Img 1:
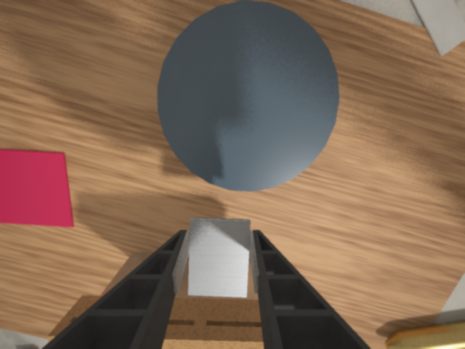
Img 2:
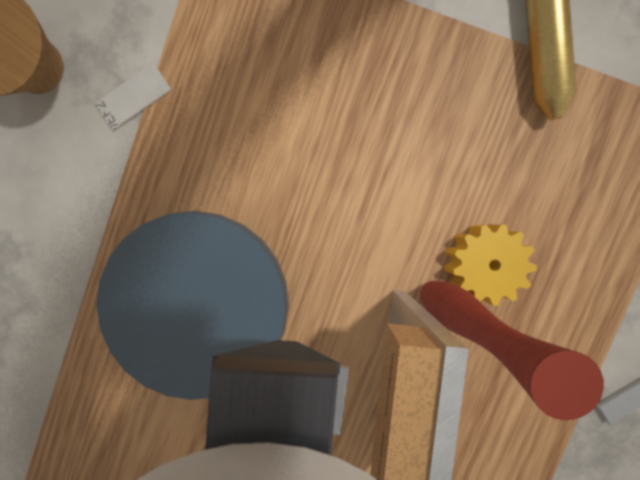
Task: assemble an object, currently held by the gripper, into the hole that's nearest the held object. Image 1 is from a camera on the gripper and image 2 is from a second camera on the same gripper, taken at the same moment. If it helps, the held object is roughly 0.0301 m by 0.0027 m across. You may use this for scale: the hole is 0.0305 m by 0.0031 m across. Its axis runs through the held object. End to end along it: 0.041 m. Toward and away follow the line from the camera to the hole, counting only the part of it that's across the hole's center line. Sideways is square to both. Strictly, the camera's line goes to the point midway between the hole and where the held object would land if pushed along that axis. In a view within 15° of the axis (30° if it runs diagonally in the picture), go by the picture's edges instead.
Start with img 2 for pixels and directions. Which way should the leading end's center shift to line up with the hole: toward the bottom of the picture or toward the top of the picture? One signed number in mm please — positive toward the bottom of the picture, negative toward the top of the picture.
-8.1

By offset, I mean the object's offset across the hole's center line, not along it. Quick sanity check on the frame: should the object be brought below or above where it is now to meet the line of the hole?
Above

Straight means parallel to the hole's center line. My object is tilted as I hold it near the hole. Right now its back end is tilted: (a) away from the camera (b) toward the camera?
a

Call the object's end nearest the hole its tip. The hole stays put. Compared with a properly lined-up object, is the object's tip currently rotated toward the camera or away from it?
The tip is rotated 7° toward the camera.

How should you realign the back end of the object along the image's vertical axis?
Tilt it down

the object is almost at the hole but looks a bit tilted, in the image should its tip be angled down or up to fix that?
its tip should be angled up.
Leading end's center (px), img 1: (217, 295)
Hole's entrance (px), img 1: (234, 323)
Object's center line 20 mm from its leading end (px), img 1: (219, 258)
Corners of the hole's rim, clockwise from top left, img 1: (206, 320), (261, 322), (262, 327), (205, 325)
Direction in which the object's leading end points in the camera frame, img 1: [-0.04, 0.99, 0.10]
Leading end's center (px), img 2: (344, 400)
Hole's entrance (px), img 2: (389, 385)
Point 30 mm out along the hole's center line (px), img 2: (322, 378)
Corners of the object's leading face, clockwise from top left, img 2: (349, 366), (340, 431), (339, 435), (348, 369)
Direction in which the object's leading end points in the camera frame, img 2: [0.98, 0.13, -0.16]
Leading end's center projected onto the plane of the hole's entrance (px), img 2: (387, 405)
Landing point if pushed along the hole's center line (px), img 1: (217, 324)

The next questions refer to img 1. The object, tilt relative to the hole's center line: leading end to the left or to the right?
Left

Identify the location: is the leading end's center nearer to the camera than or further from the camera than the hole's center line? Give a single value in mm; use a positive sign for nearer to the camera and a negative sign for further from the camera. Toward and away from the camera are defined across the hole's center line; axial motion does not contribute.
0.3
